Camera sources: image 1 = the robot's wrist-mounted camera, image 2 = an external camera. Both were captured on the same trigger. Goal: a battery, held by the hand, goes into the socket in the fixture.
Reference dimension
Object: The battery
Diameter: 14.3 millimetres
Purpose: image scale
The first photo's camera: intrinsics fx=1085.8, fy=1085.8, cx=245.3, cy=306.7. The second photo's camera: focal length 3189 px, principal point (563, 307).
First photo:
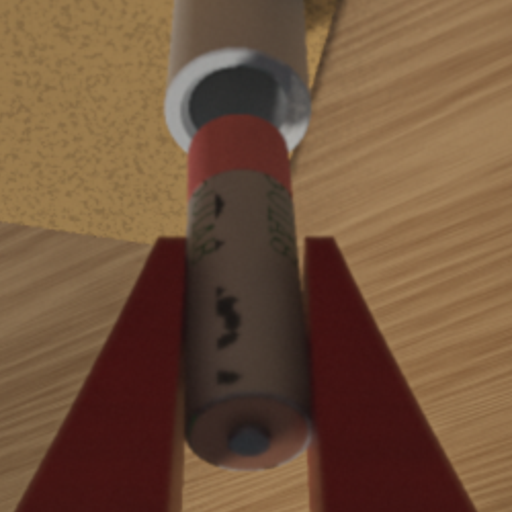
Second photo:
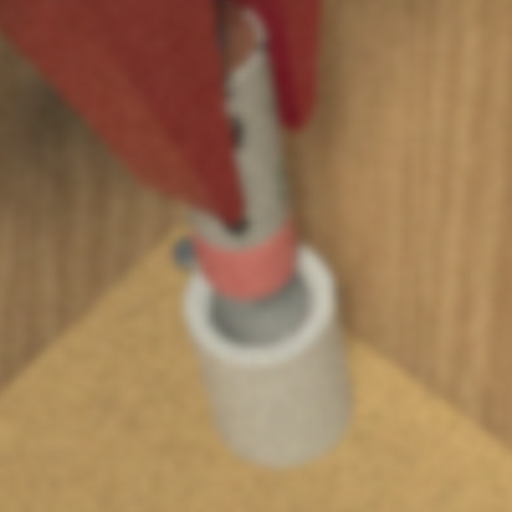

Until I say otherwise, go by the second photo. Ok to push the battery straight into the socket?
Yes. It's lined up and straight, so push it straight in.
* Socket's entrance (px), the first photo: (237, 113)
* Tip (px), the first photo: (238, 154)
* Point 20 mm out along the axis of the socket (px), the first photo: (237, 199)
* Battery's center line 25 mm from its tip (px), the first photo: (243, 276)
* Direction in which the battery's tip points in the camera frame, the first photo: [-0.03, -0.72, 0.70]
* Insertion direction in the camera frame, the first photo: [0.00, -0.71, 0.70]
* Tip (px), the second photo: (248, 258)
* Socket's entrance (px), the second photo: (258, 297)
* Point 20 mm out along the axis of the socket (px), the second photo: (241, 221)
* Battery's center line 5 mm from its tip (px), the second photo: (245, 238)
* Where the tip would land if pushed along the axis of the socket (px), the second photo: (257, 296)
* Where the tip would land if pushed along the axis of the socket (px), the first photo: (238, 111)
